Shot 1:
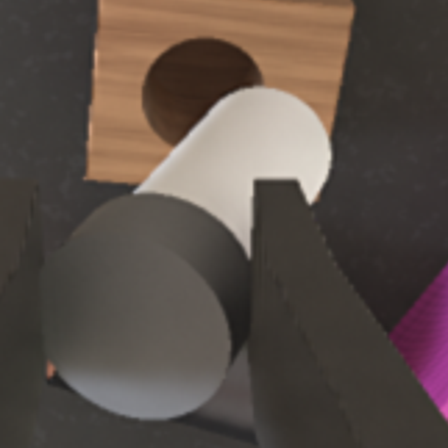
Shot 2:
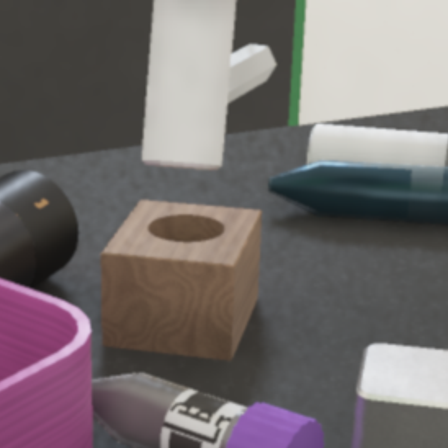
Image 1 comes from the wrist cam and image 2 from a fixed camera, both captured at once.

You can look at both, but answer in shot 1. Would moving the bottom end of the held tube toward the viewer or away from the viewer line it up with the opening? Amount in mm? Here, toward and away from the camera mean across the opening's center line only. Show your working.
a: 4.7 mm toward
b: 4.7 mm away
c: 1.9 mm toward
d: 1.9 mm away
Shot 1: leading end at [266, 148], opening at [203, 97]
Shot 2: leading end at [181, 167], opening at [186, 228]
Let g be the gap along the axis, d the offset away from shot 1's camera, and s the offset to the right in shot 1
s ≈ 9.2 mm
In shot 1 it looks 8.8 mm out along the axis: 0.37 g + 0.93 d - 0.06 s = 8.8
In shot 2 it looks 15.8 mm out along the axis: 0.93 g - 0.01 d - 0.36 s = 15.8
Solving: g = 20.6 mm, d = 1.9 mm
So: c

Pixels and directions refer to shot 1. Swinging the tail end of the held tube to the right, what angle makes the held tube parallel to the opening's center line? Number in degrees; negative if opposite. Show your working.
Leading end at [266, 148]
50 mm back along its center line: [153, 295]
If it were straight, that would be at [295, 318]
The difference has a component of 138.1 px to the left
At about 8.26 px/mm, that's 138.1 / 8.26 = 16.7 mm
Its tail end leans asin(16.7 / 50) = 20° that way, so its leading end points to the right
So: 20

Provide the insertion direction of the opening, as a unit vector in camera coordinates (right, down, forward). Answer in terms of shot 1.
[0.05, -0.50, 0.86]

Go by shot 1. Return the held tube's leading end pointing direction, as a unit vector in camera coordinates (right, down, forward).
[0.38, -0.45, 0.81]

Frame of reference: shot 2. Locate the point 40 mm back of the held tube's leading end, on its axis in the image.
[194, 9]

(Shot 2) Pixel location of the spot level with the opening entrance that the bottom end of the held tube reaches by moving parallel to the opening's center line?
[179, 240]

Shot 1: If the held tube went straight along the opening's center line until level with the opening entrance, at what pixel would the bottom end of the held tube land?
[258, 100]

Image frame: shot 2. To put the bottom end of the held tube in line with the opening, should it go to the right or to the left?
Right

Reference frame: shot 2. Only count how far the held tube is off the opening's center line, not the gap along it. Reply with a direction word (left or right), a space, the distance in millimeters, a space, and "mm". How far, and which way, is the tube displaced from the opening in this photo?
left 1.6 mm
